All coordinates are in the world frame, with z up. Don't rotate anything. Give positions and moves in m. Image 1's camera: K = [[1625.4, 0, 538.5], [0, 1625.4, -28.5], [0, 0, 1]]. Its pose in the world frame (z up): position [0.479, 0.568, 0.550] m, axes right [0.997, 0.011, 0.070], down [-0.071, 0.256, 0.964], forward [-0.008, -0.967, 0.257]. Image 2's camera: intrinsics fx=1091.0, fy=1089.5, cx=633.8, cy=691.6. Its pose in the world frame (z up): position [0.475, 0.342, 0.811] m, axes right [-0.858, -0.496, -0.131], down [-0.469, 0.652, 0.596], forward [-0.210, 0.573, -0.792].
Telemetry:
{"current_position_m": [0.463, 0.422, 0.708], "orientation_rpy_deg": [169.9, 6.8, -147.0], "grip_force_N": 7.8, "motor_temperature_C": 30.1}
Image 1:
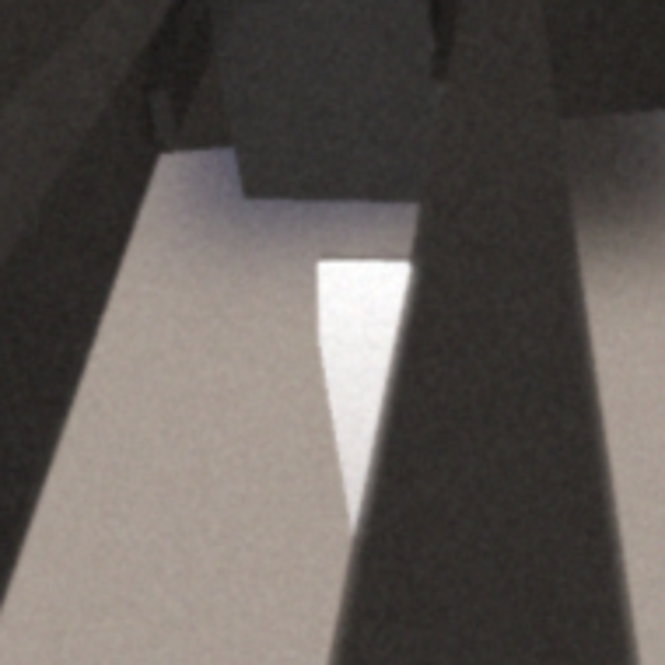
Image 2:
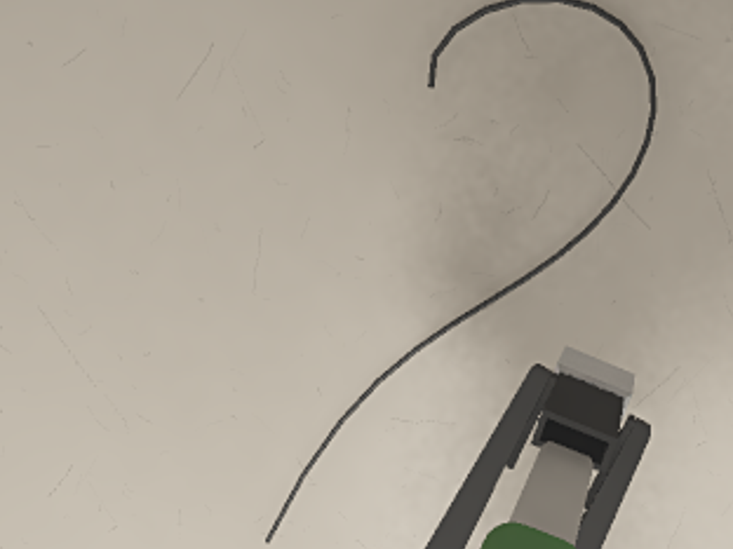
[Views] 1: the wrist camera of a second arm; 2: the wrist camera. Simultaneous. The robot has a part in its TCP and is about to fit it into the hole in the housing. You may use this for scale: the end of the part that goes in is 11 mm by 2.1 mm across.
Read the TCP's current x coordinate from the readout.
0.463 m

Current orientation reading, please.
[169.9, 6.8, -147.0]
